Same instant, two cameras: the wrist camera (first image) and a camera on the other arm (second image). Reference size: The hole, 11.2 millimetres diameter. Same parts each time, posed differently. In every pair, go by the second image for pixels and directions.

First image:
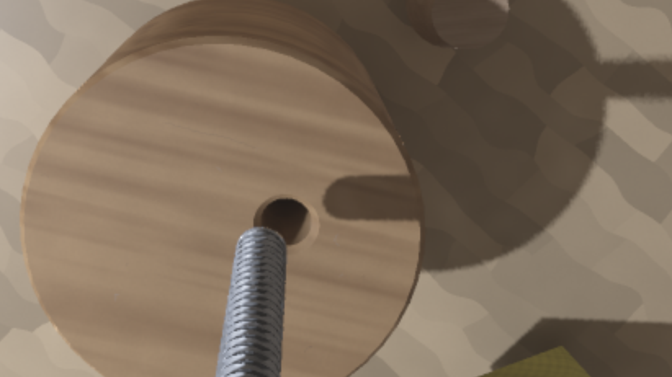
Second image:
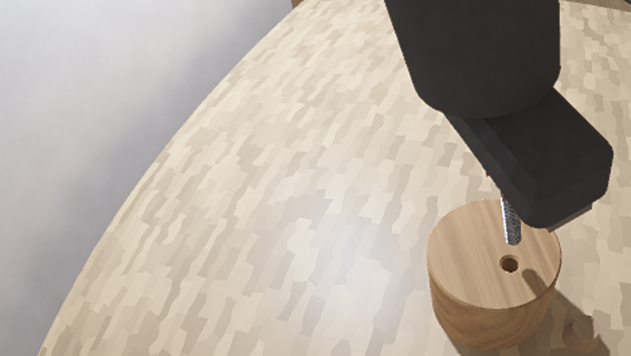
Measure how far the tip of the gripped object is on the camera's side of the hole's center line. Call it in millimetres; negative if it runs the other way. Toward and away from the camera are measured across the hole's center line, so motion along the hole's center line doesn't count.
-6.1

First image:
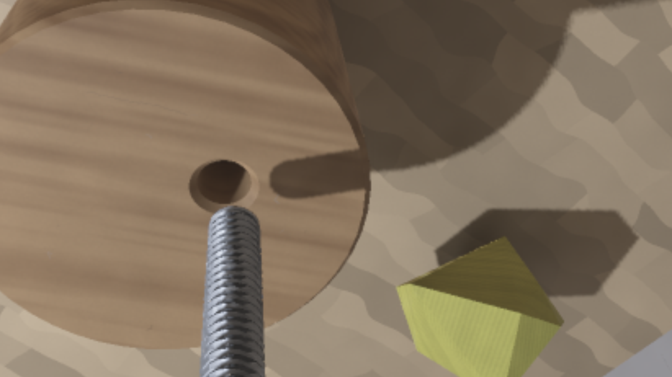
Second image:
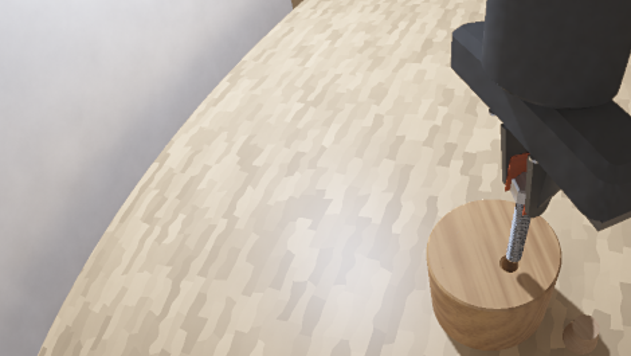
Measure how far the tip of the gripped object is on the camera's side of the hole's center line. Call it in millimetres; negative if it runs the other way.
1.8

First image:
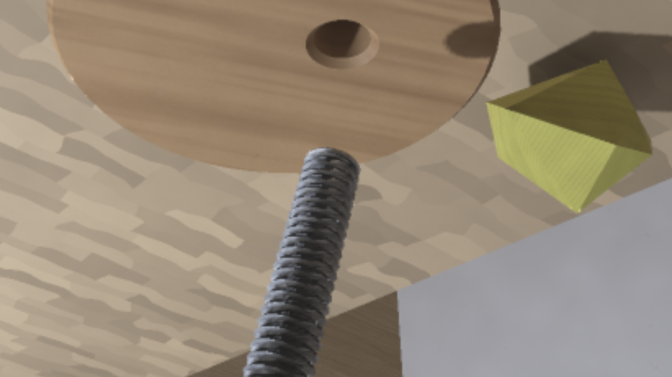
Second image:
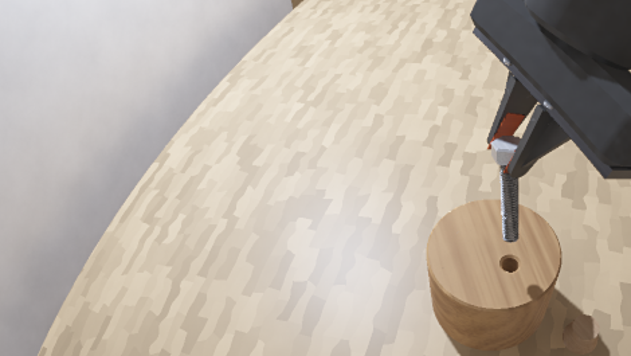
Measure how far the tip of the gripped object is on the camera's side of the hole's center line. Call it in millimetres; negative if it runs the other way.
-0.6

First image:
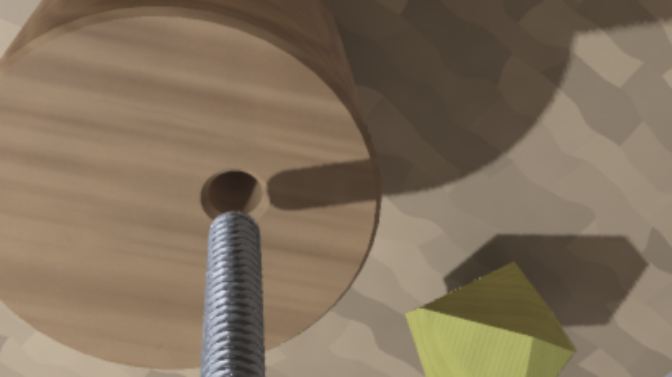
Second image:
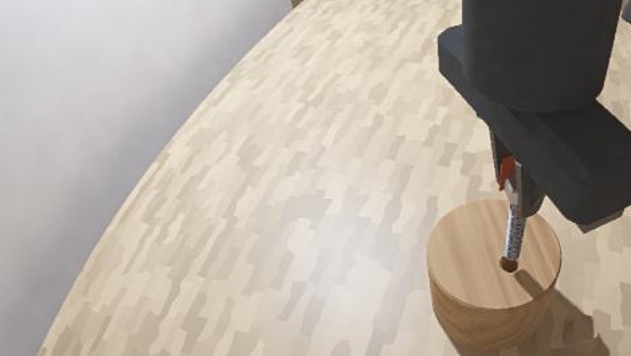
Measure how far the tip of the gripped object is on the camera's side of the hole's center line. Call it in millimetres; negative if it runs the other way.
0.0

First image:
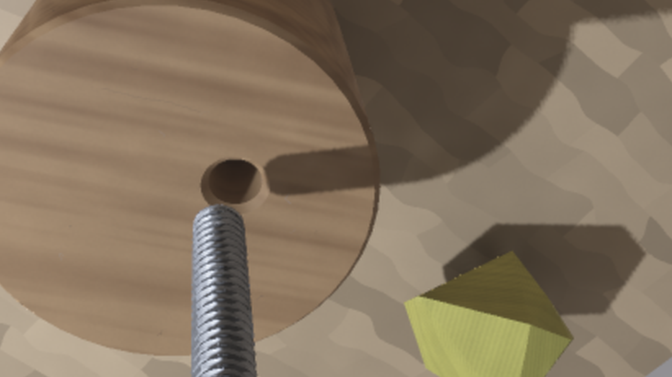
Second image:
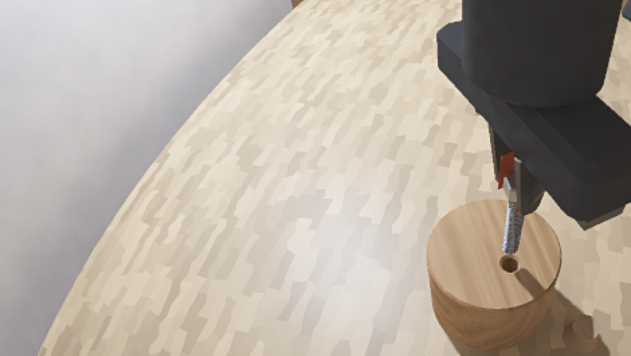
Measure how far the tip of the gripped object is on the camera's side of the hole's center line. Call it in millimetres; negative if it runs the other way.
-2.7
